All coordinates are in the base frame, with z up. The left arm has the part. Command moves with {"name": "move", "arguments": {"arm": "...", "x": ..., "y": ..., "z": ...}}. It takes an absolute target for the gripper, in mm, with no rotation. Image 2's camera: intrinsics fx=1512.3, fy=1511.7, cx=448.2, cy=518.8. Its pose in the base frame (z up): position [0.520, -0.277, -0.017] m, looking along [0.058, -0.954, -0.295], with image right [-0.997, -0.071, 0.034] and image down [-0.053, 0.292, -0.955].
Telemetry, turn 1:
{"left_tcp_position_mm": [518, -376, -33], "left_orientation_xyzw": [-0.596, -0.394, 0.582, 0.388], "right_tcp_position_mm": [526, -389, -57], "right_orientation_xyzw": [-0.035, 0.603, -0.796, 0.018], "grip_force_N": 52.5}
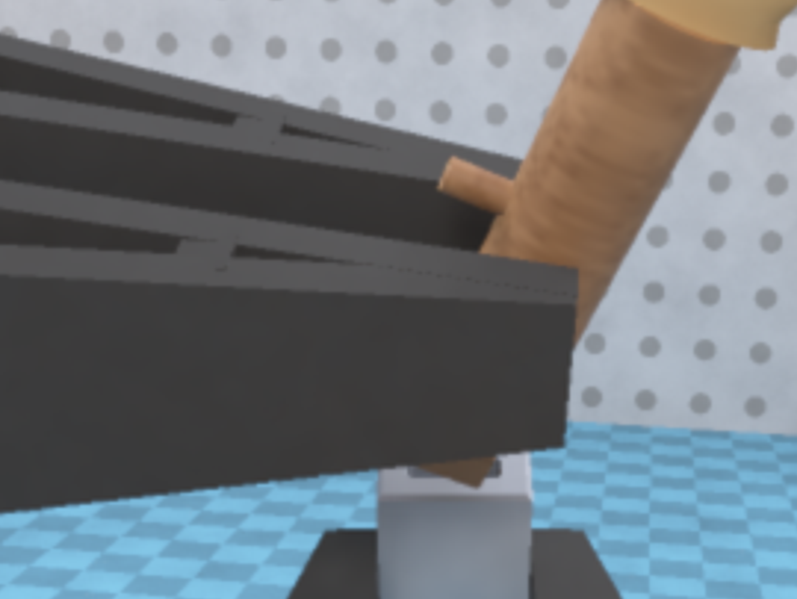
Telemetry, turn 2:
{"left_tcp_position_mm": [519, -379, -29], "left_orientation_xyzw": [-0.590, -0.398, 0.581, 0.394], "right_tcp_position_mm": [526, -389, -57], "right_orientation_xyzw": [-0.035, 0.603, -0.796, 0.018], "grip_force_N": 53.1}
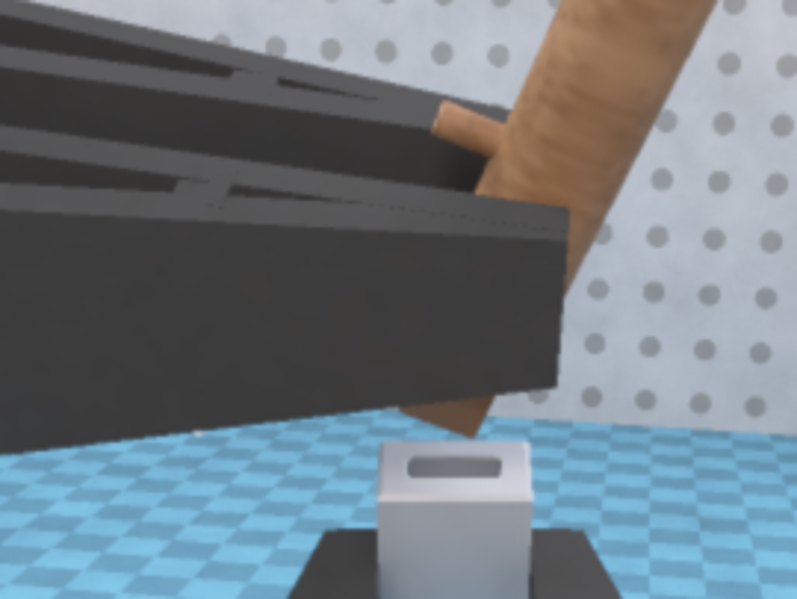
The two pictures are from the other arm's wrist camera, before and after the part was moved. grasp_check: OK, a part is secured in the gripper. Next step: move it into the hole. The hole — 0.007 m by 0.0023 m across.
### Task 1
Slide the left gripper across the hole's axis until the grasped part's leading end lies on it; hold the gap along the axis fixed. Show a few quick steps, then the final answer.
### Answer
Now at [519, -379, -29]
Move by [-1, 1, 0]
x: 519 - 1 = 518
y: -379 + 1 = -378
z: -29 + 0 = -29
Final answer: {"name": "move", "arguments": {"arm": "left", "x": 518, "y": -378, "z": -29}}
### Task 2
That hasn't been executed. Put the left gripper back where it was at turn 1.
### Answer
{"name": "move", "arguments": {"arm": "left", "x": 518, "y": -376, "z": -33}}
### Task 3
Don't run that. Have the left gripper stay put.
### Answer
{"name": "move", "arguments": {"arm": "left", "x": 519, "y": -379, "z": -29}}
